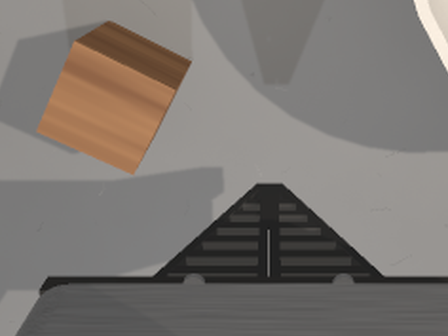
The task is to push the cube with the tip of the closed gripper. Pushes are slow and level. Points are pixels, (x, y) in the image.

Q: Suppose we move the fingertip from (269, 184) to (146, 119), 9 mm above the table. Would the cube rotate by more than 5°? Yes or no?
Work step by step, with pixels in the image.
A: In the image, it goes mostly left.
The center of mass is at (120, 93). Projected to the push's height, it's at (127, 86).
The push's line passes below the center of mass.
Pushing left, below the center of mass, turns it clockwise.
Answer: Yes
